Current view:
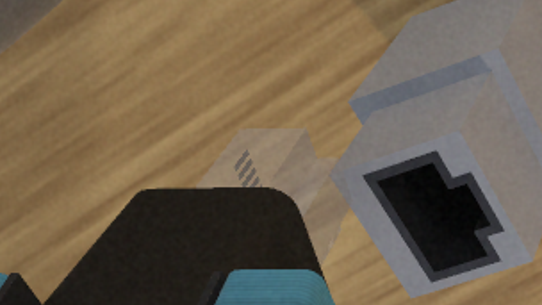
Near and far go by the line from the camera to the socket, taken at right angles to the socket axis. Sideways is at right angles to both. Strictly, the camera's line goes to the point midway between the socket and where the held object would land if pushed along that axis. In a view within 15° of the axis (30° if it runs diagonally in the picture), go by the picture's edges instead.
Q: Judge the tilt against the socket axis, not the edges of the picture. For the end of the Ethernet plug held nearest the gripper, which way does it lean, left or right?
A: right
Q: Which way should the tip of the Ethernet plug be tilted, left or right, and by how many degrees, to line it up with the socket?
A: Right, 2 degrees
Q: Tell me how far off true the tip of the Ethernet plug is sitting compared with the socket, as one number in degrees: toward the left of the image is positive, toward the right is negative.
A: 2°
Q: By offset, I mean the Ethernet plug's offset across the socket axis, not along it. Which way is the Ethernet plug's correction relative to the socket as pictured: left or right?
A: Right
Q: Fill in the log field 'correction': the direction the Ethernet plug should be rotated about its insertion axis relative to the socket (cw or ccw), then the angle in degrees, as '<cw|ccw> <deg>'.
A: ccw 18
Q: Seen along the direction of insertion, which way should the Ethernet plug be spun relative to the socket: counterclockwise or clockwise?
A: It should be spun counterclockwise.
